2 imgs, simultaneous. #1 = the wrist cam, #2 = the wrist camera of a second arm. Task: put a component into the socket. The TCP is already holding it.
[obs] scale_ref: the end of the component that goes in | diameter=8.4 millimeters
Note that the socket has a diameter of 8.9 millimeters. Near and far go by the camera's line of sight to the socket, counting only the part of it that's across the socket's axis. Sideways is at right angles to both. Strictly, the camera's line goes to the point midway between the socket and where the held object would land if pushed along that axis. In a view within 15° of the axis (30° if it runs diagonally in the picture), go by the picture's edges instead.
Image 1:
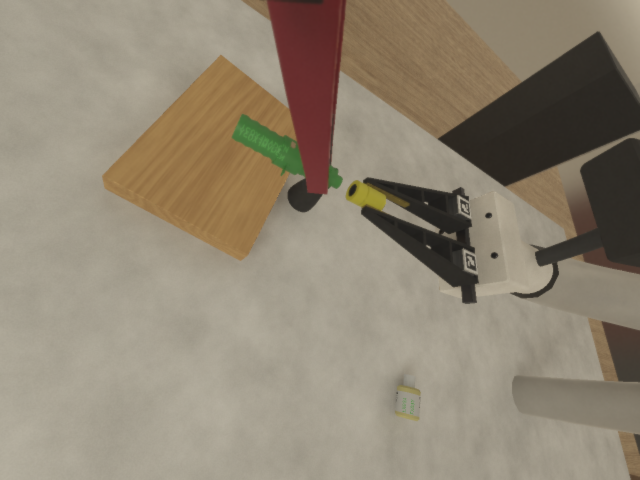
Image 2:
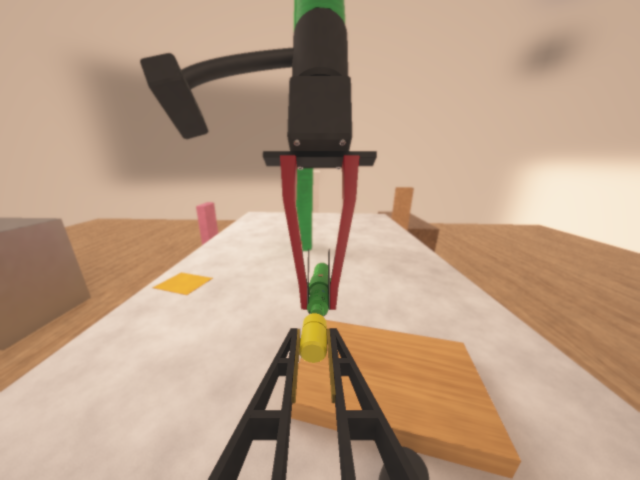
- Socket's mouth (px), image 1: (352, 190)
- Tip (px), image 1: (339, 183)
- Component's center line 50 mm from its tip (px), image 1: (267, 143)
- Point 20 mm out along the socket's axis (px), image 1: (327, 177)
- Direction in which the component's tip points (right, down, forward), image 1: [0.83, 0.37, 0.42]
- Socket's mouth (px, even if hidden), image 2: (314, 323)
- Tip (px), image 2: (317, 314)
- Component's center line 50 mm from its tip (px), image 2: (321, 278)
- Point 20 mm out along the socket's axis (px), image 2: (316, 304)
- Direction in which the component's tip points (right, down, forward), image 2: [-0.08, 0.35, -0.93]
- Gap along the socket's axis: 10 mm
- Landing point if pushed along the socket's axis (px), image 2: (316, 324)
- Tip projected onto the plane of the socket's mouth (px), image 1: (351, 189)
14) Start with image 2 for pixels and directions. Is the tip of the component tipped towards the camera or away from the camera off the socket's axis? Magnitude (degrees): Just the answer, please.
0°
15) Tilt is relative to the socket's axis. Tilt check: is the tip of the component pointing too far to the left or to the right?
left
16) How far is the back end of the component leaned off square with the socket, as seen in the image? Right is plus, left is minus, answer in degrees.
2°
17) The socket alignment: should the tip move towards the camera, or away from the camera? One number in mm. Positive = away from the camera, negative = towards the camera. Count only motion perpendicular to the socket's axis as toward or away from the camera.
-1
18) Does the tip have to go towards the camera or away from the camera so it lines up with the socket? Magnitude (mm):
Towards, 1 mm
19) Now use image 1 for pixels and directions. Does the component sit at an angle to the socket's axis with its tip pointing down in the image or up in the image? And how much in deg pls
Down, 2°
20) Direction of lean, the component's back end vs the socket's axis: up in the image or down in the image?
Up
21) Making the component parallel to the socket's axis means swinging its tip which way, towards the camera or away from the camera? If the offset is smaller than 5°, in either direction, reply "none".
none
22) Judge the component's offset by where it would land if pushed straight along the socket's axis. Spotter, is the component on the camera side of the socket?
No
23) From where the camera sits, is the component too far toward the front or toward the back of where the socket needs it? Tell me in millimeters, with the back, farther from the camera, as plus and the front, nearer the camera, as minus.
+1 mm
